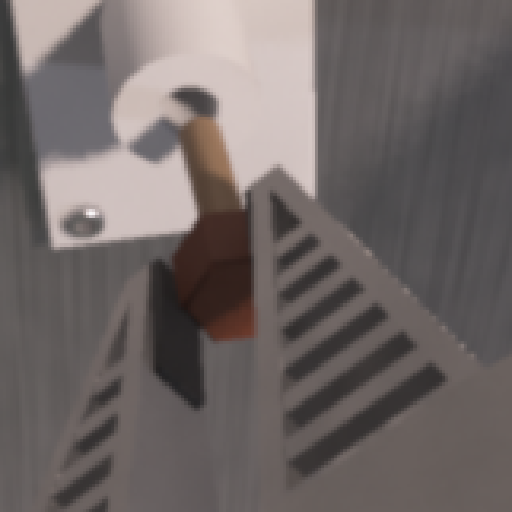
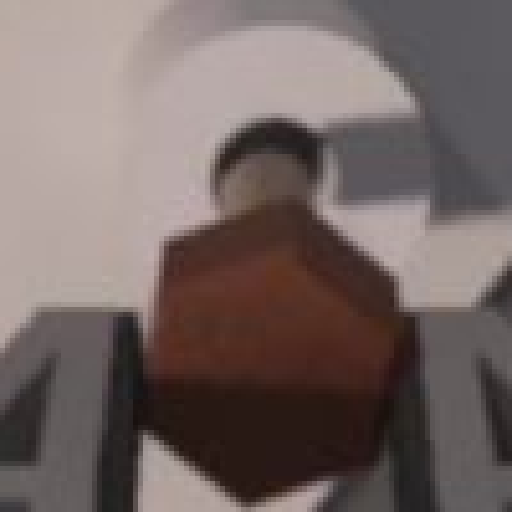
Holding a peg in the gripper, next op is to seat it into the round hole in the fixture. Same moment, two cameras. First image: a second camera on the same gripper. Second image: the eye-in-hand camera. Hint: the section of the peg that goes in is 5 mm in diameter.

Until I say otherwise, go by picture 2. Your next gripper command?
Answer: Swing the peg's tail end 4 degrees to the right and 3 degrees toward the top of the picture, pivoting on its leading end. Move the peg 0.8 mm to the right. Then guide it straight in.
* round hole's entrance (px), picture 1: (187, 111)
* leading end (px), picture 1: (199, 134)
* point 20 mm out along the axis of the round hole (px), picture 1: (211, 232)
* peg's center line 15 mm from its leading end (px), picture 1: (222, 217)
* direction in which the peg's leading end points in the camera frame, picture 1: [-0.12, -0.54, 0.83]
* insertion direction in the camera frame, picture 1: [-0.10, -0.61, 0.79]
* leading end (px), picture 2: (268, 196)
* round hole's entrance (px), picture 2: (277, 180)
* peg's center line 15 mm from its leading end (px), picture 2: (268, 285)
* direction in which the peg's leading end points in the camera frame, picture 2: [0.00, -0.36, 0.93]
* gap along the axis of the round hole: 4.6 mm
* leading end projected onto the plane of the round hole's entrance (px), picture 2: (262, 176)
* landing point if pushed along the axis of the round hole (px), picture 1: (194, 108)

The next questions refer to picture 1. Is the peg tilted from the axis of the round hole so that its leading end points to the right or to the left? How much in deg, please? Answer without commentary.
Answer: left, 2 degrees

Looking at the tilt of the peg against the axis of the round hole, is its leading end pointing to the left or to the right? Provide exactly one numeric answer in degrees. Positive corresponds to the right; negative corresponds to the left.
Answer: -2
